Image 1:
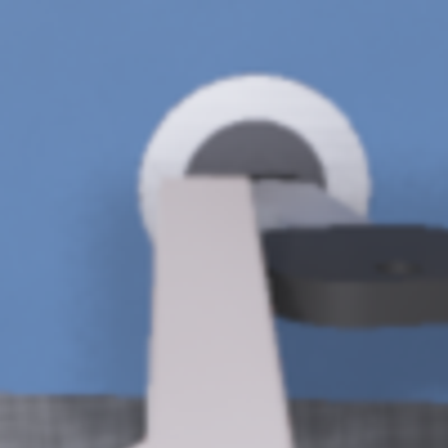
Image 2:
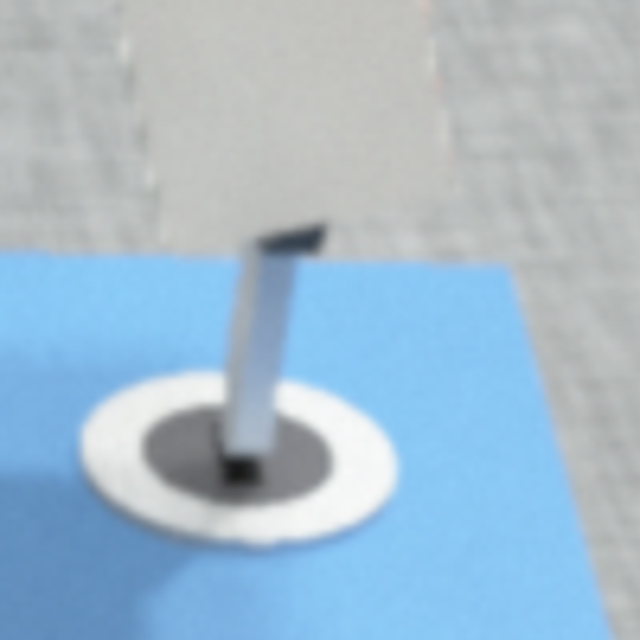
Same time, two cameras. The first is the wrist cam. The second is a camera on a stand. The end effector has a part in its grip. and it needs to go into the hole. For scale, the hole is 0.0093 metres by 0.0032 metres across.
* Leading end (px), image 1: (263, 193)
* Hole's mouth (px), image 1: (254, 190)
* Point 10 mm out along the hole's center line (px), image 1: (262, 209)
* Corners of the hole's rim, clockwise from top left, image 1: (209, 173), (300, 175), (299, 206), (208, 204)
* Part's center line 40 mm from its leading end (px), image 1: (395, 289)
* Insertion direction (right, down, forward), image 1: [0.00, -0.19, 0.98]
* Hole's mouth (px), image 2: (238, 454)
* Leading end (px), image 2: (240, 441)
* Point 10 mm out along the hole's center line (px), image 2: (250, 340)
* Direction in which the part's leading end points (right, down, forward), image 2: [-0.05, 0.73, 0.69]
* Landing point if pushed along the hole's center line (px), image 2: (238, 460)
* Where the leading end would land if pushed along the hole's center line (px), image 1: (261, 190)
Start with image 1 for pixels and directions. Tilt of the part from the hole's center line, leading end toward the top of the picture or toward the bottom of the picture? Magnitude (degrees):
0°
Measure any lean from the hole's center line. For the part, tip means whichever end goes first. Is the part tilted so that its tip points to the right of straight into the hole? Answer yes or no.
no
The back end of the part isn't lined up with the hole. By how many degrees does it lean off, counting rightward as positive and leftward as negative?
+11°
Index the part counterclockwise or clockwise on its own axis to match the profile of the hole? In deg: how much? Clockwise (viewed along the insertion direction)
Clockwise, 1°
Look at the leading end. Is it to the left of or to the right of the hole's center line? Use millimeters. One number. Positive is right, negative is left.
0.7
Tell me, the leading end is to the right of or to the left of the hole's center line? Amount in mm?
Right, 0.7 mm
